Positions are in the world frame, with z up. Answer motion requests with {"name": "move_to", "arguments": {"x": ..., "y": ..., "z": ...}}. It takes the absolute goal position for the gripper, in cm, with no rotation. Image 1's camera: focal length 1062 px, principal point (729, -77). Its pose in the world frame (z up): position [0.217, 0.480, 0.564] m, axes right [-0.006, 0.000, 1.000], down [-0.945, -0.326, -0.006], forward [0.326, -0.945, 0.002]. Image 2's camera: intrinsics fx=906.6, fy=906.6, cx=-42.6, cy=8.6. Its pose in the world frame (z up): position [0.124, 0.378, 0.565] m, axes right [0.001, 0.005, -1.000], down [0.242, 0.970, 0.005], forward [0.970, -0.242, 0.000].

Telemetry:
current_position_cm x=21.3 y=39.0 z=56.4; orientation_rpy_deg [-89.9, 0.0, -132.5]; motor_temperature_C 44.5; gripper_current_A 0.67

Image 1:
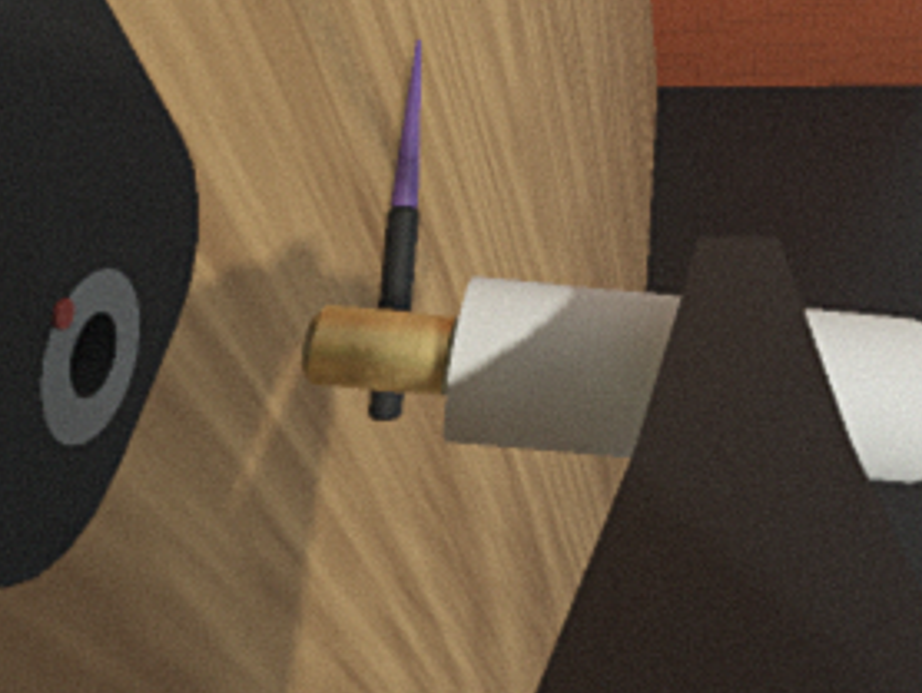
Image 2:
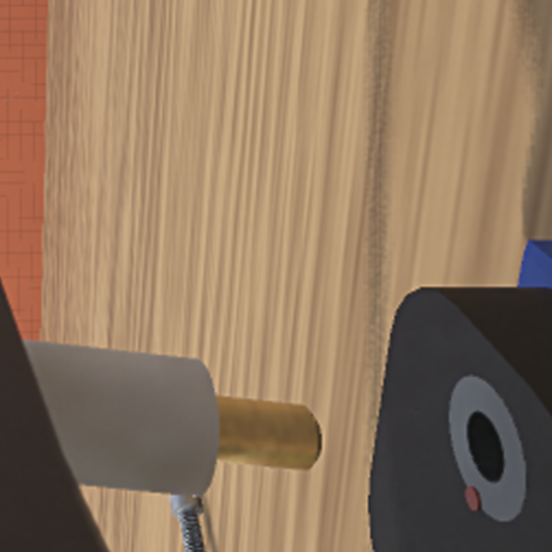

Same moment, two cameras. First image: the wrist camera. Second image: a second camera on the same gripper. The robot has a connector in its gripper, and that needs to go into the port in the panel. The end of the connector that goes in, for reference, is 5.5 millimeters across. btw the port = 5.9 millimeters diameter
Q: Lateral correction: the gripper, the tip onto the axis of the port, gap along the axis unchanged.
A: {"name": "move_to", "arguments": {"x": 21.2, "y": 39.1, "z": 56.4}}

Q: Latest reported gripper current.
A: 0.67 A
